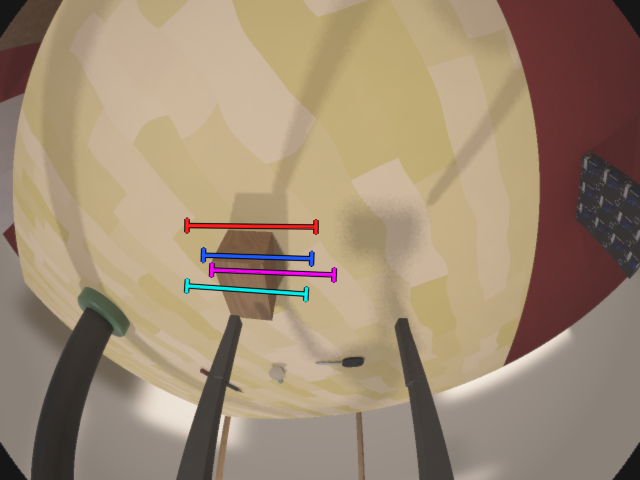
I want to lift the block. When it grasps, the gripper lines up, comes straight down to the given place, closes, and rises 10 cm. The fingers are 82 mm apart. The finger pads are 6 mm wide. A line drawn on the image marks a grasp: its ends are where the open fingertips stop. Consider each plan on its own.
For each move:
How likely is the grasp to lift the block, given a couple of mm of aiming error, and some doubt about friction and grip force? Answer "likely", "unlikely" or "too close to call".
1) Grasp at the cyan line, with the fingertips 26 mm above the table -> likely
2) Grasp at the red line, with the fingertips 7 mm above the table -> unlikely
